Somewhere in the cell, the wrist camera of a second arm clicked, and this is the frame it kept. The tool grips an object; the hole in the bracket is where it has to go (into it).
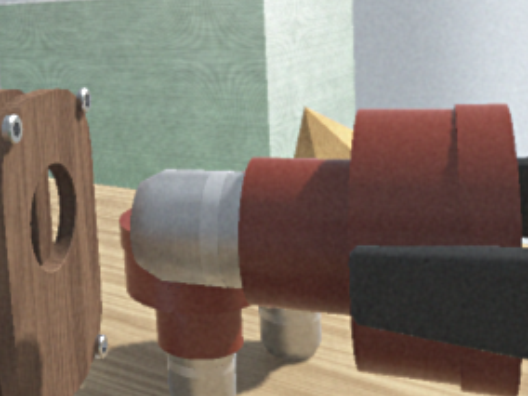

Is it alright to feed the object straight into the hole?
Yes. It's lined up and straight, so slide it straight in.
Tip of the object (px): [144, 222]
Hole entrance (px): [55, 217]
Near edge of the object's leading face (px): [130, 222]
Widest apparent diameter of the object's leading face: 87 px
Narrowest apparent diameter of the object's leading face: 28 px
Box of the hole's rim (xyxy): [31, 164, 76, 270]
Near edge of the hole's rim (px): [31, 215]
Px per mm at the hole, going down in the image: 3.9
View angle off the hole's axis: 65°
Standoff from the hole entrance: 24.4 mm
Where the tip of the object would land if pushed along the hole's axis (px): [55, 217]
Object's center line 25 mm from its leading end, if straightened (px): [247, 229]
